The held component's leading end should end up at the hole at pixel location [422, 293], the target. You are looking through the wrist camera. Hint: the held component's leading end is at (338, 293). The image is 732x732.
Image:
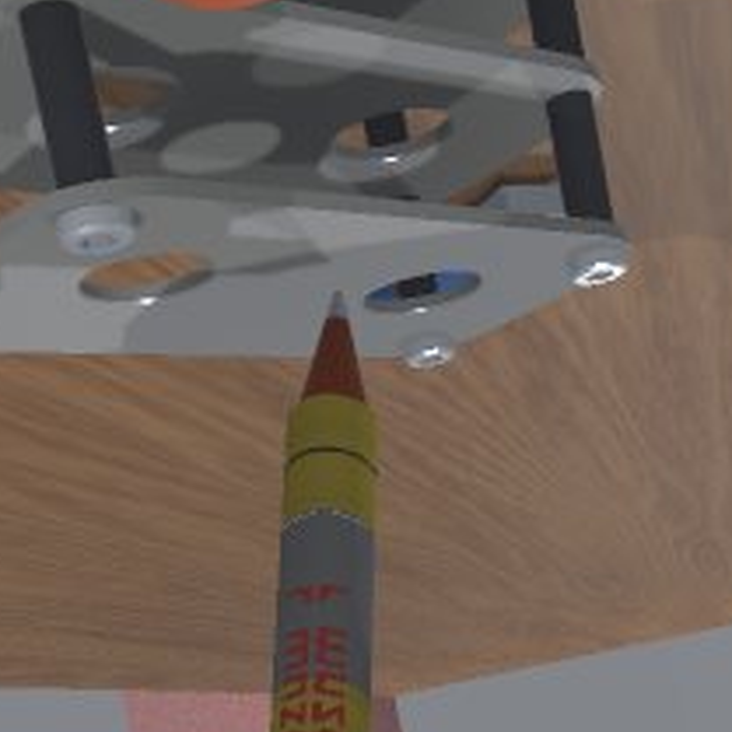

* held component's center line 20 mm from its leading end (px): (331, 462)
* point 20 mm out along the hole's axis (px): (459, 485)
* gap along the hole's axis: 3.4 mm
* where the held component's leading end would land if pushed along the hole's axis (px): (331, 257)
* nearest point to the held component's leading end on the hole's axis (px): (428, 326)

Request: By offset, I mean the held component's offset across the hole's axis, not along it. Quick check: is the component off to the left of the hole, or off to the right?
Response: It's off to the left.

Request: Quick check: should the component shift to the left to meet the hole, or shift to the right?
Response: It should shift to the right.

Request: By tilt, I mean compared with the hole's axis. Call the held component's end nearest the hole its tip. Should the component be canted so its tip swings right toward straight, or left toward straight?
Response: Left

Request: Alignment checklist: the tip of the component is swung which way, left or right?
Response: right

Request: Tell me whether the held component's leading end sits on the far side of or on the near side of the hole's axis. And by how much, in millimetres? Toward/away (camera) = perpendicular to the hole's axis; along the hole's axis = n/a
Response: 18.3 mm to the near side

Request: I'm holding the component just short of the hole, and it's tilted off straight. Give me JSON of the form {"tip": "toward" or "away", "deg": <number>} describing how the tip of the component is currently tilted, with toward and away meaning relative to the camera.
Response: {"tip": "away", "deg": 30}

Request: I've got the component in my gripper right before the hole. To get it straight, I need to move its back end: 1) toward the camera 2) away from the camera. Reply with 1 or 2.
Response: 2
